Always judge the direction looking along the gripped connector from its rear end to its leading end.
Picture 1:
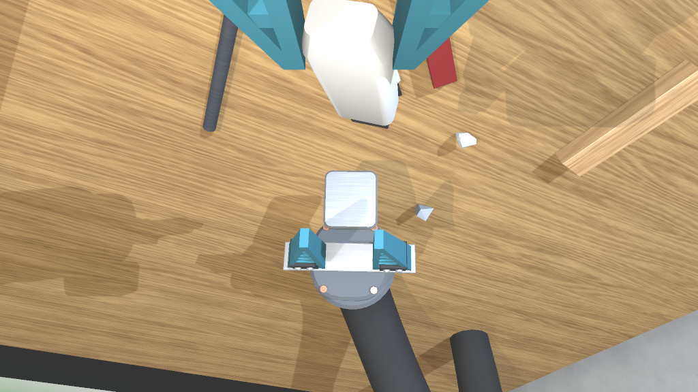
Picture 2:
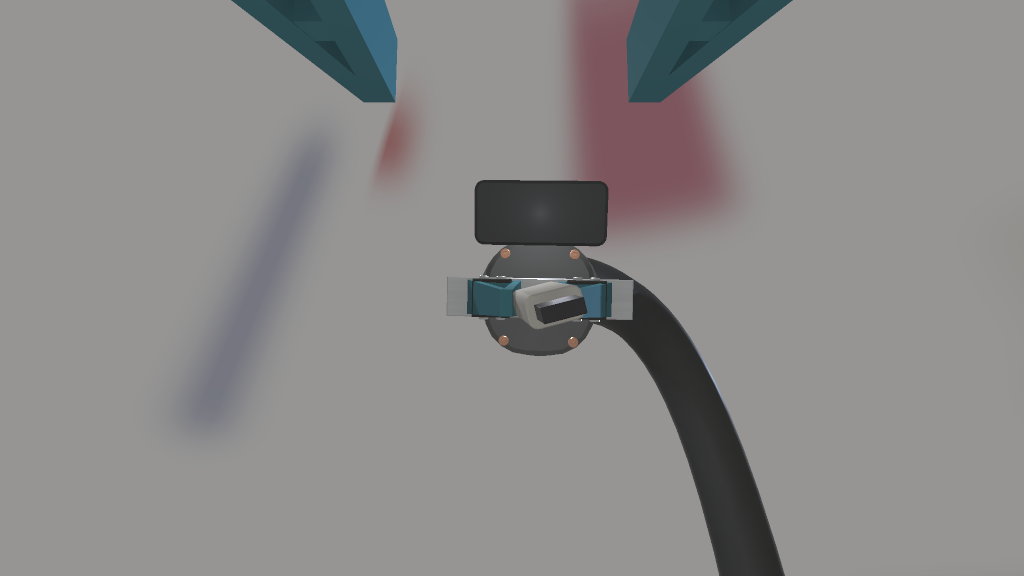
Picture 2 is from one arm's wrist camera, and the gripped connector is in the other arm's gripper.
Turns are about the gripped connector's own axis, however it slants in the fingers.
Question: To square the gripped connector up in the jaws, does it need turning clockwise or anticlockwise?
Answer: anticlockwise
